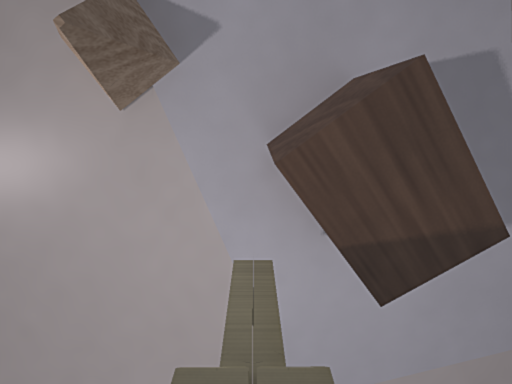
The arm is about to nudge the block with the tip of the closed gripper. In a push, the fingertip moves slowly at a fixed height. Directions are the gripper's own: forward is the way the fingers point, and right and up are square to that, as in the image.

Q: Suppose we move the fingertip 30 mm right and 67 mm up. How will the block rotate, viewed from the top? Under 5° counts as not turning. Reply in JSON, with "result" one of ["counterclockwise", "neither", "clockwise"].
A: {"result": "clockwise"}
